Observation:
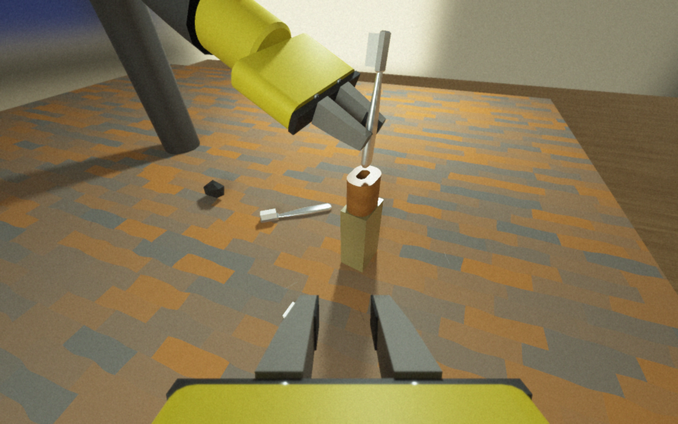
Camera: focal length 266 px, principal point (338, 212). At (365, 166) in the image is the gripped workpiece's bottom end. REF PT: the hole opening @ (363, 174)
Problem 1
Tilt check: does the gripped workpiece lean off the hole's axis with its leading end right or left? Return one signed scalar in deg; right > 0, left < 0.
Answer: -5

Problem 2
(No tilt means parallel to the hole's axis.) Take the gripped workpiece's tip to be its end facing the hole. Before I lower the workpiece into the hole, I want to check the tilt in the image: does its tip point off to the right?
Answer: No

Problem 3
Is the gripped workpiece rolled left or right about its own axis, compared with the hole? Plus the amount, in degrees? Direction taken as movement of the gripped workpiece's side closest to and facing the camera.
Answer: Unclear from this view: probably between 22° left and 7° right. A closer look or another angle would help.

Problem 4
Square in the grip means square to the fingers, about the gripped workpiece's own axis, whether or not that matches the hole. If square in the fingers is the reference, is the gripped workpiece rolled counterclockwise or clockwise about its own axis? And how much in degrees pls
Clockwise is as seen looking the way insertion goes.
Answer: Can't tell exactly from this view: somewhere between 24° clockwise and 5° counterclockwise. A closer look or another angle would help.

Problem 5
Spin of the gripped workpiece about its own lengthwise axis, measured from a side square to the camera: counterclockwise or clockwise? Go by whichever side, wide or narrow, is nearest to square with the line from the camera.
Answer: Clockwise

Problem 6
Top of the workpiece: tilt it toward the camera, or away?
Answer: Toward

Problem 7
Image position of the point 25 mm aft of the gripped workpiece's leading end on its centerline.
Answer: (369, 139)

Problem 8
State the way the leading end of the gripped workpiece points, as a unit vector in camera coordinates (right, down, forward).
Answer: [-0.08, 0.84, 0.54]

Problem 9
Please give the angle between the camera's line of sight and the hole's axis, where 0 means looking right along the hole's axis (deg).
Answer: 57°

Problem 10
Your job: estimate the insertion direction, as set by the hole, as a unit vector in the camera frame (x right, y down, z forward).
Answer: [0.01, 0.75, 0.66]

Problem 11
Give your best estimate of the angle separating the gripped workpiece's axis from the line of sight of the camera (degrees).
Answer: 68°

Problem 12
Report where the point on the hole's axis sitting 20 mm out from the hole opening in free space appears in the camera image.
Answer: (364, 155)

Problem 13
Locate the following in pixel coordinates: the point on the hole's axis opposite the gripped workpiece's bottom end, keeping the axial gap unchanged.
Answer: (363, 164)

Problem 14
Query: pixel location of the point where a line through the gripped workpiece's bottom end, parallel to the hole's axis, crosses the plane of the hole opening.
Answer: (365, 176)

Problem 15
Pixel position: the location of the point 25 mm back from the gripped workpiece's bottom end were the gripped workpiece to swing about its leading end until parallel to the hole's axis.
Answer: (367, 140)
